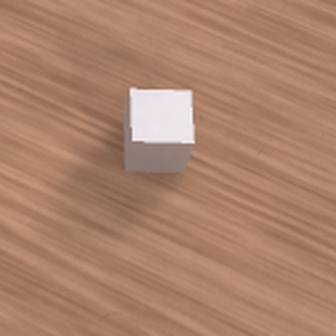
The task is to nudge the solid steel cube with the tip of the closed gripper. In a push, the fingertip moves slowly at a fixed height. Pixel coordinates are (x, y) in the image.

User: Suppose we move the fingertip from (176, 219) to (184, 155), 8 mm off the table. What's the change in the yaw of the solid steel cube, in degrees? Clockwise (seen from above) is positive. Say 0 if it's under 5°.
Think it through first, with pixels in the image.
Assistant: In the image, it goes mostly up.
The center of mass is at (157, 131). Projected to the push's height, it's at (156, 135).
The push's line passes right of the center of mass.
Pushing up, right of the center of mass, turns it counterclockwise.
Answer: -21
